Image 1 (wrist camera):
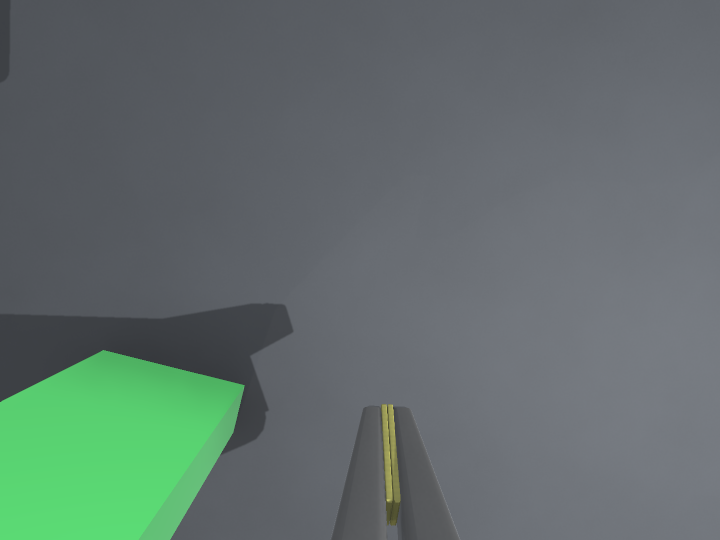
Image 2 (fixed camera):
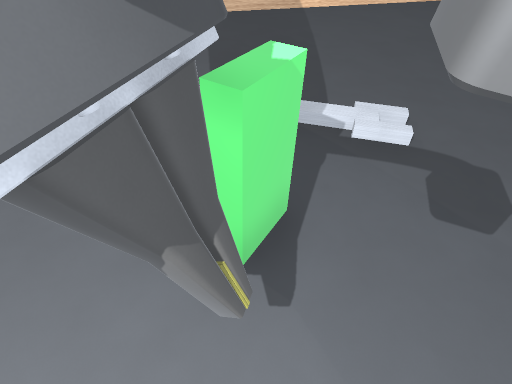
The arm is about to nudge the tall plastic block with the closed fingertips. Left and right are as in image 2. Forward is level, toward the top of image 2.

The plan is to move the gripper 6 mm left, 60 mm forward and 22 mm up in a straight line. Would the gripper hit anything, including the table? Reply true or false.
true
